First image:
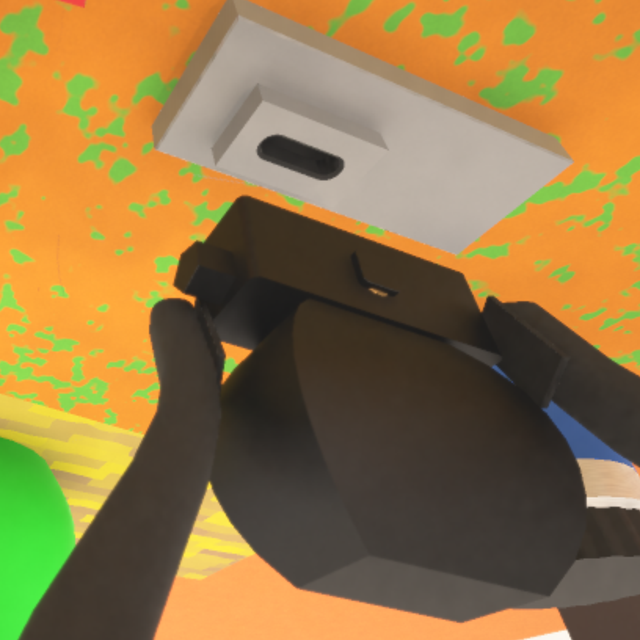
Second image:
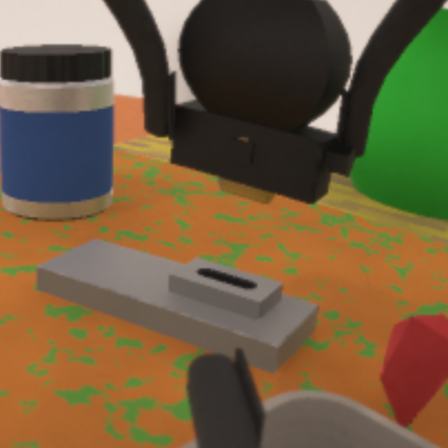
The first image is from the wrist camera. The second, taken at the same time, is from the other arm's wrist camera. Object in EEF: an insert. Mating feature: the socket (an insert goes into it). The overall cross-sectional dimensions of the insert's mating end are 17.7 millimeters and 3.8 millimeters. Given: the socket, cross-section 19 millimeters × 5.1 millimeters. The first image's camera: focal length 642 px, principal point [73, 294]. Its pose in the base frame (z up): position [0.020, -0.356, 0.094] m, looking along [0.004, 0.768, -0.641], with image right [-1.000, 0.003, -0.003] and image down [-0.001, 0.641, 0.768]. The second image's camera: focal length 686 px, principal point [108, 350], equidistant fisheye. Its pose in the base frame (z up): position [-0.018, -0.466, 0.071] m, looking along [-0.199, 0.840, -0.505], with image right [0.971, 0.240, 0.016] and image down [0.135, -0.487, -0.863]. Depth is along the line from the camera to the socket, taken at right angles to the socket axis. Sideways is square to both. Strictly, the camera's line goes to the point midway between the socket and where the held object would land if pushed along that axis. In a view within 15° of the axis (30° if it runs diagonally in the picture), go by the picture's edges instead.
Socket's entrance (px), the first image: [301, 158]
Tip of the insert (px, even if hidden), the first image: [323, 241]
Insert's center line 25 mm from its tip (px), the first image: [354, 355]
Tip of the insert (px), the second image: [245, 196]
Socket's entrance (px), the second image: [226, 278]
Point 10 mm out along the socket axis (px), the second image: [229, 248]
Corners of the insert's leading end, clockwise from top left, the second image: [219, 190], [224, 187], [271, 202], [266, 204]
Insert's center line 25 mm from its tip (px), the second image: [258, 112]
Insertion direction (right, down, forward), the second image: [-0.02, 0.86, 0.51]
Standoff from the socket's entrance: 28.1 mm
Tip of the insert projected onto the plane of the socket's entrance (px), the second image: [236, 284]
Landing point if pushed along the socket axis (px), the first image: [289, 143]

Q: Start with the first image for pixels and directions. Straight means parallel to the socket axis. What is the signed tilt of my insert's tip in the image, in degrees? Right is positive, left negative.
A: 2°

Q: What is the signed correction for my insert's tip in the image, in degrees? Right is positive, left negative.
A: -2°

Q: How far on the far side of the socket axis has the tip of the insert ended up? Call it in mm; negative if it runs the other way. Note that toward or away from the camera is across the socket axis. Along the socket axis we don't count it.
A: -4.8

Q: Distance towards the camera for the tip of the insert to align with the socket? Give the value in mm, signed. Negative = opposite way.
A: -4.8

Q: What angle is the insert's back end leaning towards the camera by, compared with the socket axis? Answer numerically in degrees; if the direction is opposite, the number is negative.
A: 3

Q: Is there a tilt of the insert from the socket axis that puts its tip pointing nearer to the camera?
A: No

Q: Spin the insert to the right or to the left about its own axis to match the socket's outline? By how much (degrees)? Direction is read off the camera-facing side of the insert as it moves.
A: 2 degrees right

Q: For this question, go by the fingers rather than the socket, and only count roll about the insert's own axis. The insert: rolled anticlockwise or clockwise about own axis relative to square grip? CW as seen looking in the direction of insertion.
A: Clockwise
